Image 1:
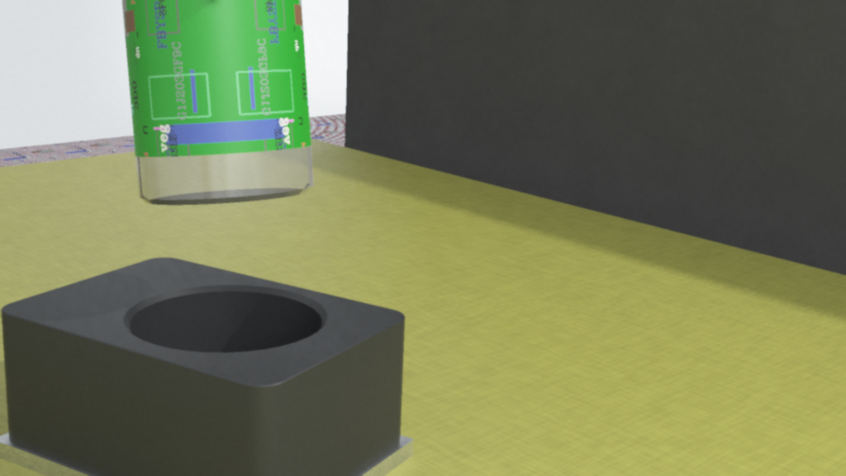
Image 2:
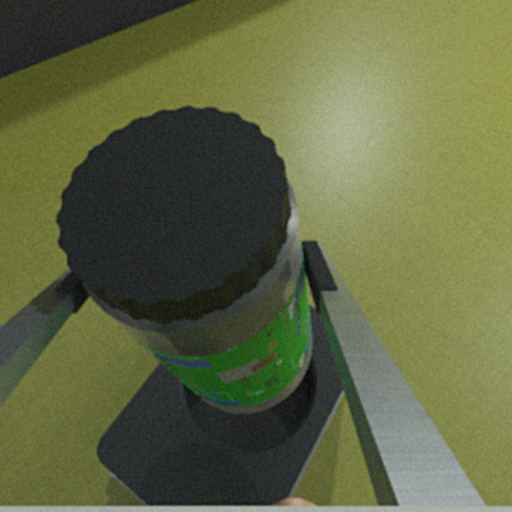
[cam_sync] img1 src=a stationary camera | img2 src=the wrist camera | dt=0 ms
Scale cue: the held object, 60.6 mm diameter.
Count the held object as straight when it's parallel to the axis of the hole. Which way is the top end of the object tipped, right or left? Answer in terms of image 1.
It's tipped left.

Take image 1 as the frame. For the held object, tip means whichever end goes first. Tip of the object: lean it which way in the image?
Left

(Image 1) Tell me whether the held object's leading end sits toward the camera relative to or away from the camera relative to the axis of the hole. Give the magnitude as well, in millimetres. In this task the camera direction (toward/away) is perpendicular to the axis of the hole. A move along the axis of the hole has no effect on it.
Away, 0.9 mm

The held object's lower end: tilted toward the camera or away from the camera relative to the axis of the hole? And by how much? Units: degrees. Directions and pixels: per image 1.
Toward, 9°

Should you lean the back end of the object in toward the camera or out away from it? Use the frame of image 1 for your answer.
toward
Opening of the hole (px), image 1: [227, 315]
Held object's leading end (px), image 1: [227, 196]
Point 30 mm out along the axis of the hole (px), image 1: [226, 235]
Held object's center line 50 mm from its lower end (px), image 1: [216, 52]
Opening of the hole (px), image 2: [247, 375]
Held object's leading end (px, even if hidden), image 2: [245, 340]
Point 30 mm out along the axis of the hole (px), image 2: [247, 353]
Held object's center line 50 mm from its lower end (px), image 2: [224, 298]
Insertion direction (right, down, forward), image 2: [0.00, 0.65, 0.76]
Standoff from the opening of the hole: 44.3 mm
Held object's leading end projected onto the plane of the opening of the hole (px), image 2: [246, 374]
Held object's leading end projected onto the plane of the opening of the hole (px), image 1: [228, 315]

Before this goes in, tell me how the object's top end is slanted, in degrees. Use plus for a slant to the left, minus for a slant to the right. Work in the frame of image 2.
+8°
